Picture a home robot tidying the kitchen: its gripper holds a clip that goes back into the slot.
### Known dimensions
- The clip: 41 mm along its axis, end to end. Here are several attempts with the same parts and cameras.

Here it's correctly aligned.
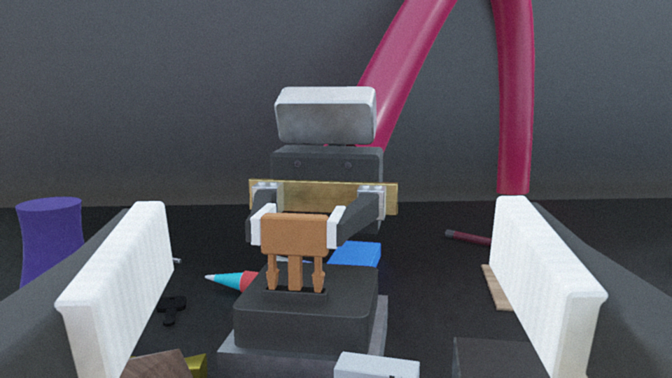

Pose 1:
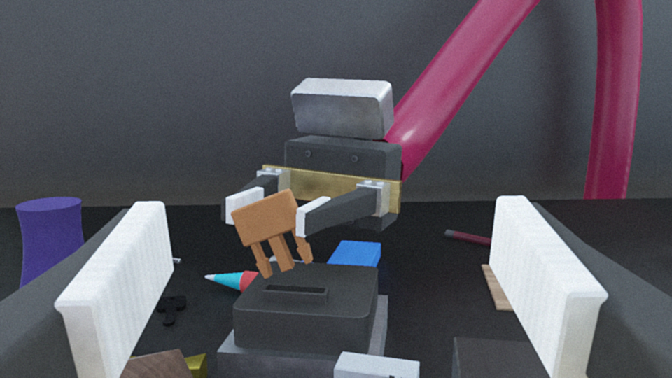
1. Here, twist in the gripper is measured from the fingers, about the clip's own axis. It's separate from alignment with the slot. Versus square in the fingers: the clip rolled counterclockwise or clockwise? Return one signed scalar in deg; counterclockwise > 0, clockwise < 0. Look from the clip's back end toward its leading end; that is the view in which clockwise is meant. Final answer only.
14

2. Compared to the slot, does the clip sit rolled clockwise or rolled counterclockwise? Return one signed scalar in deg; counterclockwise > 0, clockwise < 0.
-1
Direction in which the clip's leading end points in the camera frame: [0.38, 0.92, 0.08]

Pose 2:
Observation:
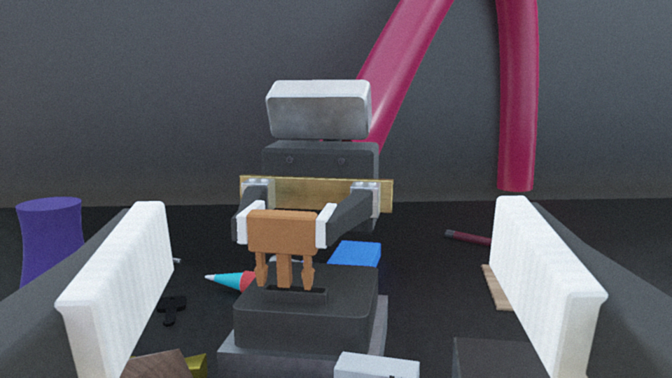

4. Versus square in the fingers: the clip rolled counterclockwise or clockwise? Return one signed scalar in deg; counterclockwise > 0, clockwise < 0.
0

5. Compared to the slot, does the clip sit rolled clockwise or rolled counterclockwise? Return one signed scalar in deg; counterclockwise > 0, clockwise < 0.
-1
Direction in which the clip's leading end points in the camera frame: [0.01, 0.94, 0.34]

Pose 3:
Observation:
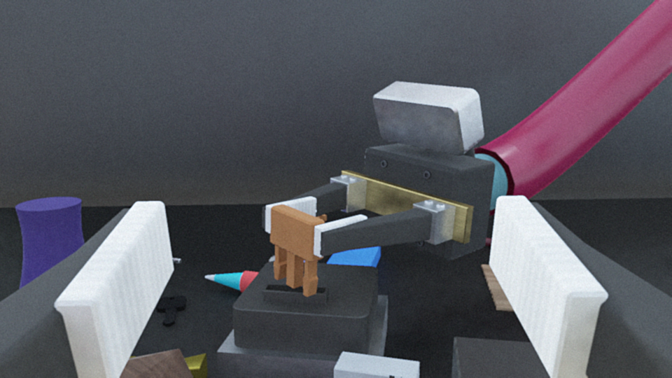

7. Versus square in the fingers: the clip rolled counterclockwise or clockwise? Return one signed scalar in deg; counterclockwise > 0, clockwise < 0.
0

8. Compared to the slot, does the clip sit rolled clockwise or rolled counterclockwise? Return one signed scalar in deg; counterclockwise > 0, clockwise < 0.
-38
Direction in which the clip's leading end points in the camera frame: [-0.05, 0.96, 0.27]

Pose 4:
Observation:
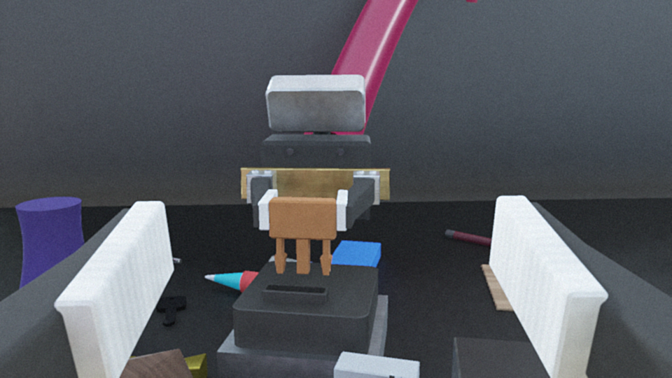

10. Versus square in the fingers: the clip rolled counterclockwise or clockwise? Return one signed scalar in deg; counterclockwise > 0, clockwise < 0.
-3

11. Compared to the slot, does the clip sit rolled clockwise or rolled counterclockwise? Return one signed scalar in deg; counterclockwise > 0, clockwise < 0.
3
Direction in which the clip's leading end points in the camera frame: [0.00, 0.98, 0.22]

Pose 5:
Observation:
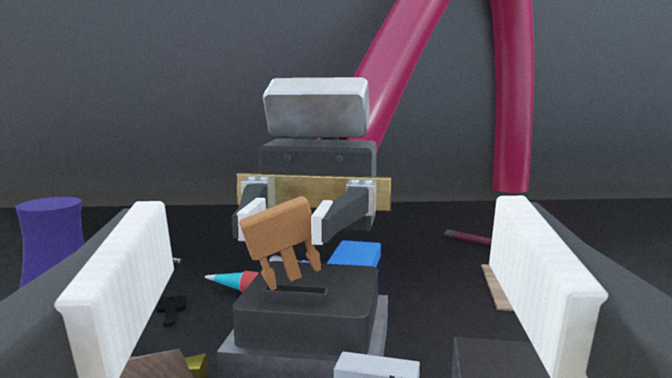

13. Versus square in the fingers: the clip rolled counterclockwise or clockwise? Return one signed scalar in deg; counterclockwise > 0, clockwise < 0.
30

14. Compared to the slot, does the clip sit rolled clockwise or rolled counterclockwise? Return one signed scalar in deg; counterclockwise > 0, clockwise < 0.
29
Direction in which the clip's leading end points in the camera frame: [0.23, 0.88, 0.42]

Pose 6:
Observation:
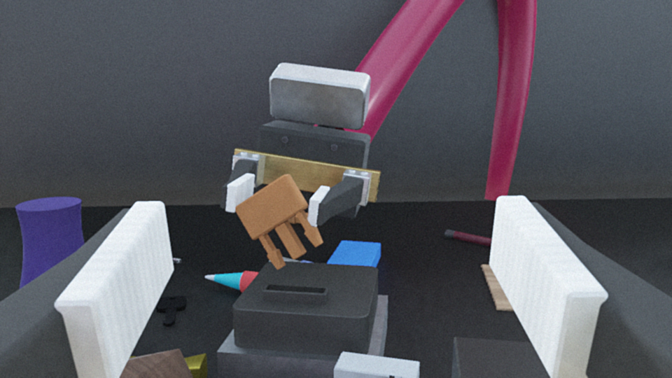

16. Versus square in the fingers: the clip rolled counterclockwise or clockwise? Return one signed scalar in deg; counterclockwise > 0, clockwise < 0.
-9

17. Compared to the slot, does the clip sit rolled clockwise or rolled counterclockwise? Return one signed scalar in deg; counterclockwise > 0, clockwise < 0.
-4
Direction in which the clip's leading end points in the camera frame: [0.52, 0.85, -0.06]

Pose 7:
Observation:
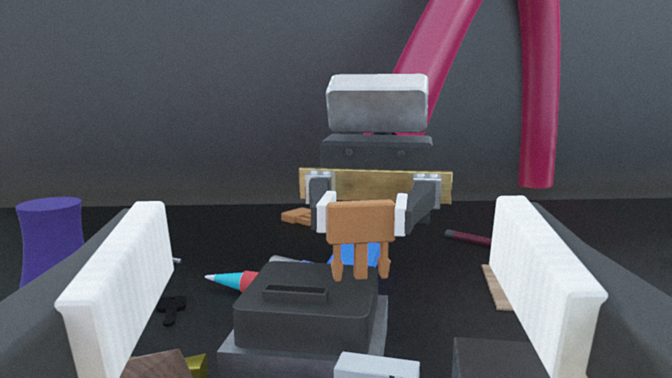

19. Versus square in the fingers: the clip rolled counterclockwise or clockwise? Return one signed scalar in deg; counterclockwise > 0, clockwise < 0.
19

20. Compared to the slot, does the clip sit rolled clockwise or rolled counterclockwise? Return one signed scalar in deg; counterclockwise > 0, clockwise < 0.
19
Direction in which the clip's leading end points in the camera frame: [0.00, 0.98, 0.21]
